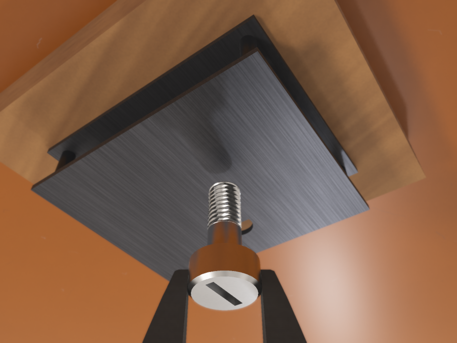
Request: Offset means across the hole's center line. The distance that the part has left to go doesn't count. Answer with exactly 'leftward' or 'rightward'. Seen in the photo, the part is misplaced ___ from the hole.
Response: leftward
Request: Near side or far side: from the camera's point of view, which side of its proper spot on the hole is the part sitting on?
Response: Near side
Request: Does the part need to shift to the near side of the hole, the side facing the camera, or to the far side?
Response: far
